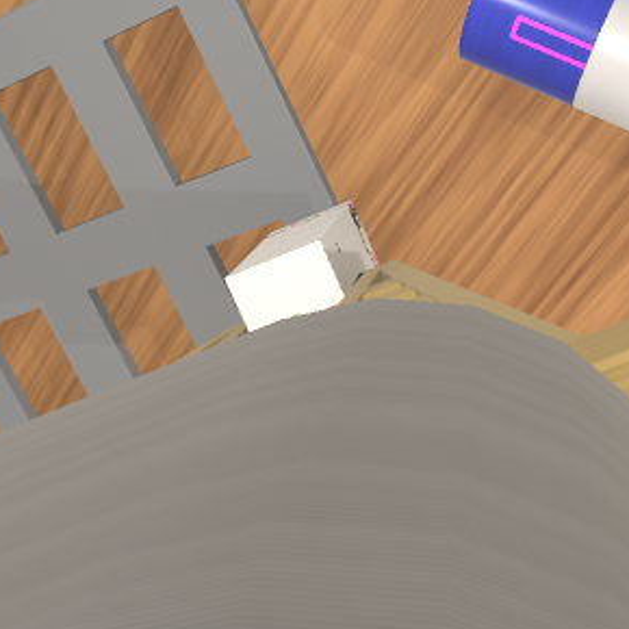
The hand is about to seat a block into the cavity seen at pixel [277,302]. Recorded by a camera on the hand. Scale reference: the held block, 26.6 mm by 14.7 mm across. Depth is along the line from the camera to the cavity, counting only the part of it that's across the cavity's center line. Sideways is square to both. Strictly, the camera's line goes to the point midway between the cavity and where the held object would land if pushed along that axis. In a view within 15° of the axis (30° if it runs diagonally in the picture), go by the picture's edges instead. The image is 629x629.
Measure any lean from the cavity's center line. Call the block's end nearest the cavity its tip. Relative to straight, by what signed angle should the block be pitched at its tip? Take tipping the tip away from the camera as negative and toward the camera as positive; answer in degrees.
+16°
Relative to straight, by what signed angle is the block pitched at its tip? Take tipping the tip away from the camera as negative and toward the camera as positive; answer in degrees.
-16°
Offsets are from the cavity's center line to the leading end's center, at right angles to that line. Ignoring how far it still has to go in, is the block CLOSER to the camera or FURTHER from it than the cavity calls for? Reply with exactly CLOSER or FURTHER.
CLOSER
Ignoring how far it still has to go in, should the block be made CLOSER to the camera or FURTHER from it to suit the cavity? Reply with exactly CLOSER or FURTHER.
FURTHER
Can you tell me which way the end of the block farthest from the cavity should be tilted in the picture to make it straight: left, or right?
Left
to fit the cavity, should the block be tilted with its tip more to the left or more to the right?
right
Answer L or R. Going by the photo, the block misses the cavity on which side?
R
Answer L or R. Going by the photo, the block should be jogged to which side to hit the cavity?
L
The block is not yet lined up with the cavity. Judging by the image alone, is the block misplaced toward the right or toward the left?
Toward the right
